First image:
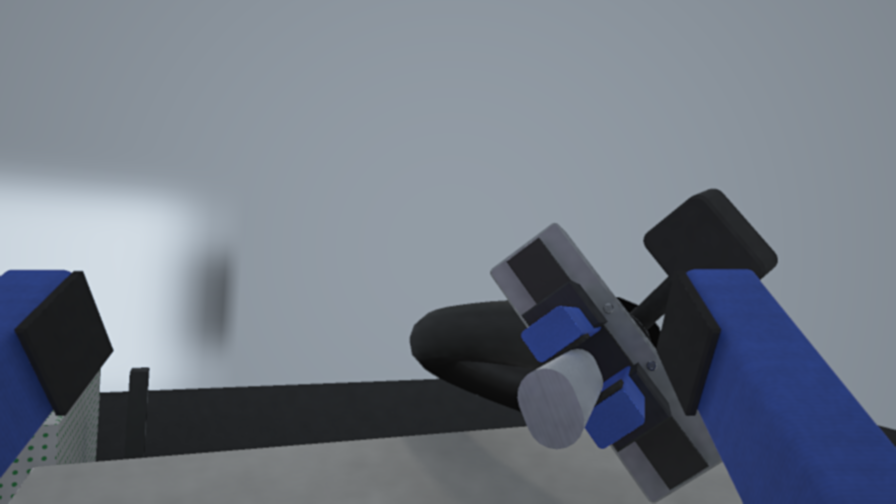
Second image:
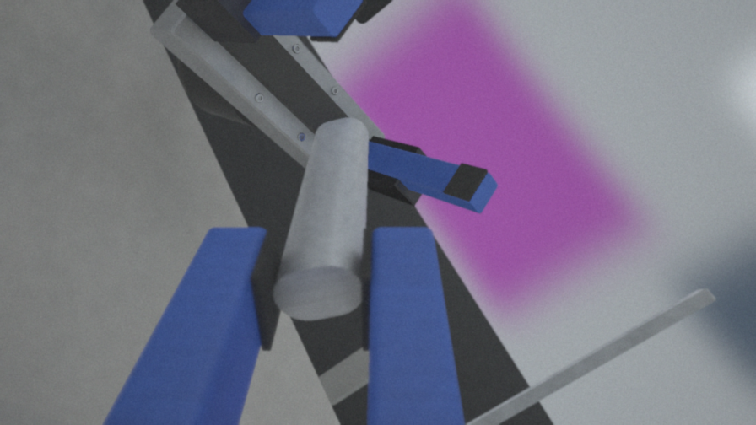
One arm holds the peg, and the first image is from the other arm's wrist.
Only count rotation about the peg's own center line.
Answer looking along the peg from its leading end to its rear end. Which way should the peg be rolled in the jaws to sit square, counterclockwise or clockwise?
counterclockwise
